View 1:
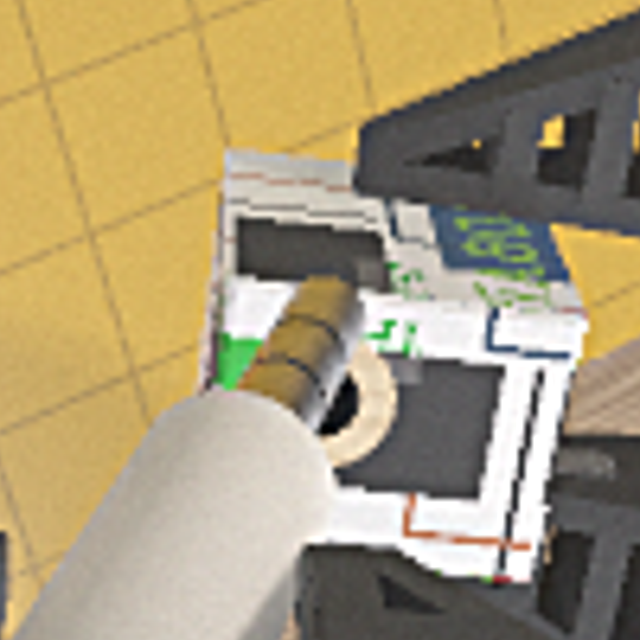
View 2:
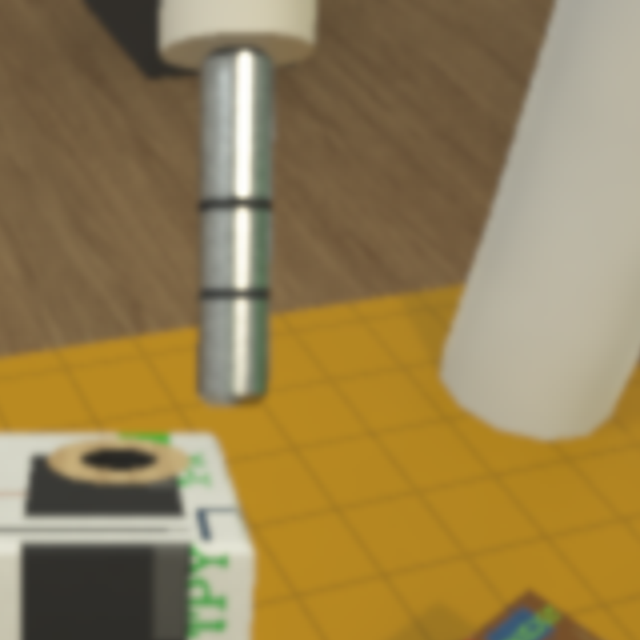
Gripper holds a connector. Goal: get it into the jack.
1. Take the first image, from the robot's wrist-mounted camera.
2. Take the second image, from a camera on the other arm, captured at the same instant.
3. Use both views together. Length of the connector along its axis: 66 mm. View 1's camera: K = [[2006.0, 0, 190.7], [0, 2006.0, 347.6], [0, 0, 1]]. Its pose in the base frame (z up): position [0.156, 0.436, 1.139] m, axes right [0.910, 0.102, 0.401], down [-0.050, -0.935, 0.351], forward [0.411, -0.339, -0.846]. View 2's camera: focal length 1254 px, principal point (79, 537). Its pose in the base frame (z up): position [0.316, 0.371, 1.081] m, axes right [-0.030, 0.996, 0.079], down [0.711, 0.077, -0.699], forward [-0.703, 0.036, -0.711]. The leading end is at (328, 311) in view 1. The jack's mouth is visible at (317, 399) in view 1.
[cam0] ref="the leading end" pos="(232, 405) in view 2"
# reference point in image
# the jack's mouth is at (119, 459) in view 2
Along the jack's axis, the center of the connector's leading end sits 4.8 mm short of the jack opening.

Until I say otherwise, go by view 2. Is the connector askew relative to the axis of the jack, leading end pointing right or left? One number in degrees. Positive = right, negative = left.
+1
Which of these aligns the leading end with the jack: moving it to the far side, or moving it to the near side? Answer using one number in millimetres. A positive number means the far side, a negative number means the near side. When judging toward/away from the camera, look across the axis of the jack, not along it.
-1.5
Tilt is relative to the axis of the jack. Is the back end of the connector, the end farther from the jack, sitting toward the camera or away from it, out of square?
Away from it
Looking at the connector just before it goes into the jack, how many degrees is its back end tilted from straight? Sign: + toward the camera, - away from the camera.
-15°
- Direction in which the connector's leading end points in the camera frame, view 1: [0.26, -0.38, 0.89]
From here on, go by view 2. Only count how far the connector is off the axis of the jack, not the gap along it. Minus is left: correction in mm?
-9.9 mm
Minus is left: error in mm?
9.9 mm
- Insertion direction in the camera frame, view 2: [0.00, 0.93, 0.37]
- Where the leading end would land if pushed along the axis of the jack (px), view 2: (229, 457)
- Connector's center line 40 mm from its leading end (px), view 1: (195, 557)
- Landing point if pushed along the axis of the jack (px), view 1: (325, 286)
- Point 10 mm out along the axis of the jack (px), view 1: (323, 457)
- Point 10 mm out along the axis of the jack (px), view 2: (120, 349)
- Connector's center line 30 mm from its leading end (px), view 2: (236, 52)
